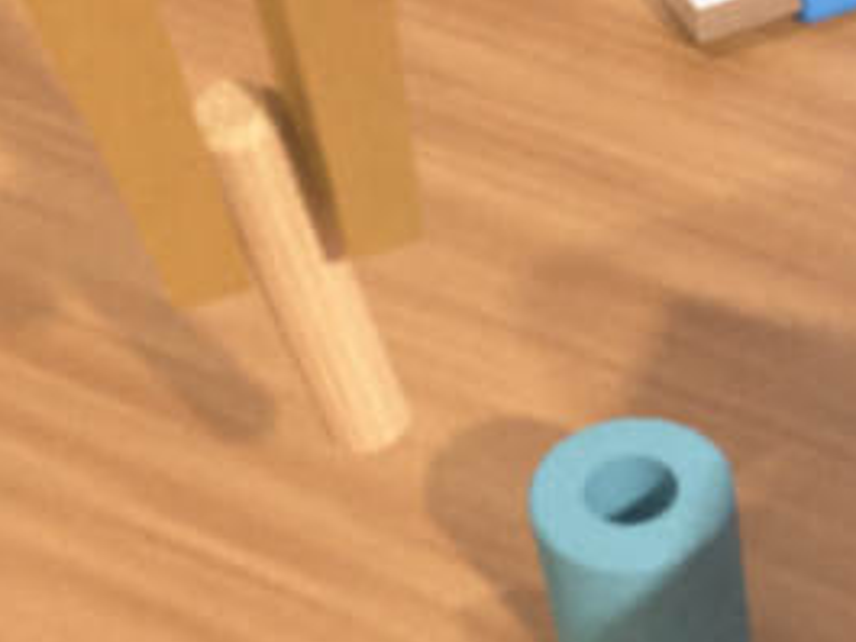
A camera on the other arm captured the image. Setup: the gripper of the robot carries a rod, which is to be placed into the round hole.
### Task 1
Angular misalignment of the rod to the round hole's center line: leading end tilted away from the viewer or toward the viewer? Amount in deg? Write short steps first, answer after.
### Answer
If it were straight, the rod would be seen about 47° from end-on
It's seen about 46° from end-on
Its upper end leans 47 - 46 = 1° toward the viewer, so its leading end points away from the viewer
Answer: away, 1°
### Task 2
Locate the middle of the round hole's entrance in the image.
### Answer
(630, 489)
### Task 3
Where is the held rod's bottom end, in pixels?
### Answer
(371, 428)
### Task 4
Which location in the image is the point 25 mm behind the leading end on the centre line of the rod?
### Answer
(255, 162)
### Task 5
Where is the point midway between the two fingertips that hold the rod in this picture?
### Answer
(273, 210)
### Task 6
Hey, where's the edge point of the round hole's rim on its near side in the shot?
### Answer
(640, 524)
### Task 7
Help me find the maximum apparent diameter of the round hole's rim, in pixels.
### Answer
95 px
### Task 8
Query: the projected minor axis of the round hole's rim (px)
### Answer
70 px
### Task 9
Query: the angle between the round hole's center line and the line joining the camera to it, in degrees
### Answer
44°
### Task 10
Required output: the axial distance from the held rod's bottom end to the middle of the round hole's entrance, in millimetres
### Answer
6.6 mm
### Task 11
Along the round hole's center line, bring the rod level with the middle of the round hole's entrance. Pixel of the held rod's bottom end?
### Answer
(390, 490)
